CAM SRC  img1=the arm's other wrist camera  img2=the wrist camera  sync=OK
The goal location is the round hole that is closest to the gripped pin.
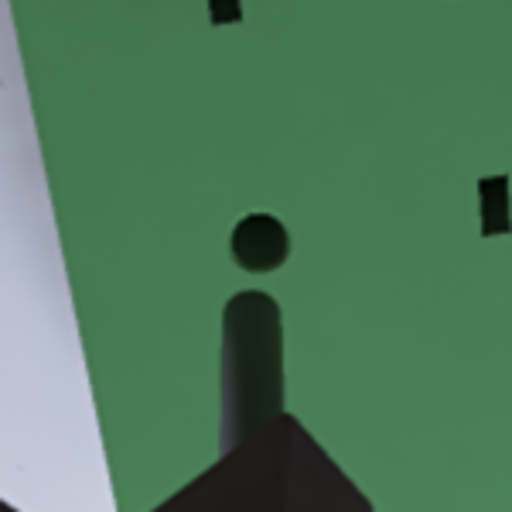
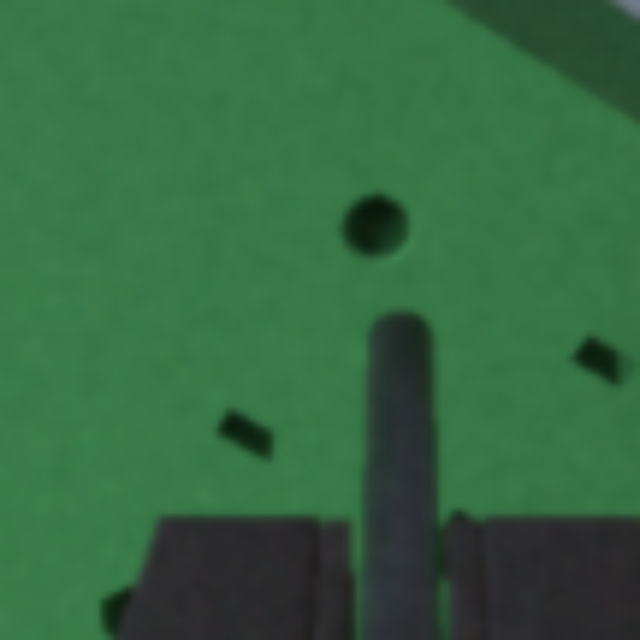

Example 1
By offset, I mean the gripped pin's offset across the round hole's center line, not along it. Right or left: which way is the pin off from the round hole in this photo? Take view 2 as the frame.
It's off to the right.
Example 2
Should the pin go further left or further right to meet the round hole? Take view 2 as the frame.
left
